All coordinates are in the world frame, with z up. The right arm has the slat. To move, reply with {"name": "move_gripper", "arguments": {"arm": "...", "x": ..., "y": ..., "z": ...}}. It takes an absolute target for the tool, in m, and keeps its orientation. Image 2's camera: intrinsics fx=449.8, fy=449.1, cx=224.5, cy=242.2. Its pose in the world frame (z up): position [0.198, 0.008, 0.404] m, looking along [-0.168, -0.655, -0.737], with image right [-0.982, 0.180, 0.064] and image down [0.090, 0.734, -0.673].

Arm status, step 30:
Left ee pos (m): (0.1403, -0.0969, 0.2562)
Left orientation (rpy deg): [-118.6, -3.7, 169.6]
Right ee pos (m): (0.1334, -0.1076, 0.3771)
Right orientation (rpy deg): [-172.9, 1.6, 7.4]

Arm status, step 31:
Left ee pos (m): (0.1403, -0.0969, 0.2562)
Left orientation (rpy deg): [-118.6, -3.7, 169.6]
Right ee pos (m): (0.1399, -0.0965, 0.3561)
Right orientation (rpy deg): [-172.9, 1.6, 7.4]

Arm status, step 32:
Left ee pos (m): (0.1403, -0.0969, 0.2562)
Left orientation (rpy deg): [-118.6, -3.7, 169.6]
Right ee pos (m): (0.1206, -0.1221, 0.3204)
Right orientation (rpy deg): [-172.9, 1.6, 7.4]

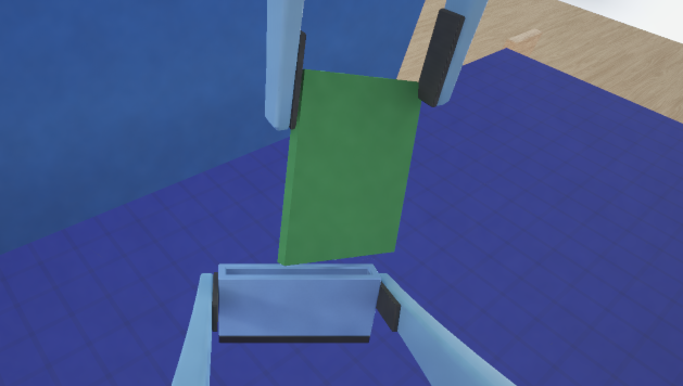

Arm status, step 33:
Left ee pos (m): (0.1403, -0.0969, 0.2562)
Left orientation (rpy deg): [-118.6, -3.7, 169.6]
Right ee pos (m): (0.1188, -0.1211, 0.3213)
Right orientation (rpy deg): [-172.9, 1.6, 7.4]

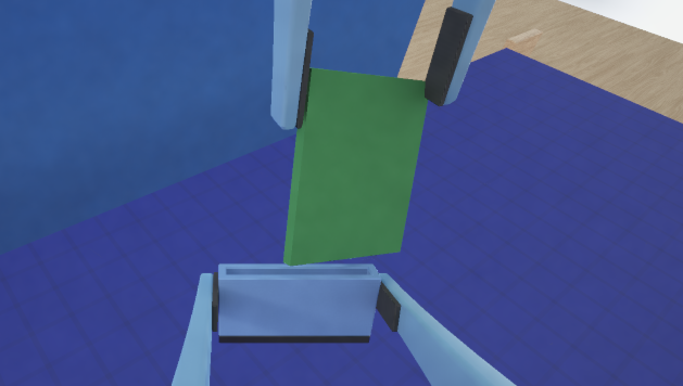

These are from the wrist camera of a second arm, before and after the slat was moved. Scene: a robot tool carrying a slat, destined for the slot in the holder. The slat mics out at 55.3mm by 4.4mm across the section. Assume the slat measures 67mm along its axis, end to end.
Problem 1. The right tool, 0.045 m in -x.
{"name": "move_gripper", "arguments": {"arm": "right", "x": 0.0738, "y": -0.1211, "z": 0.3213}}
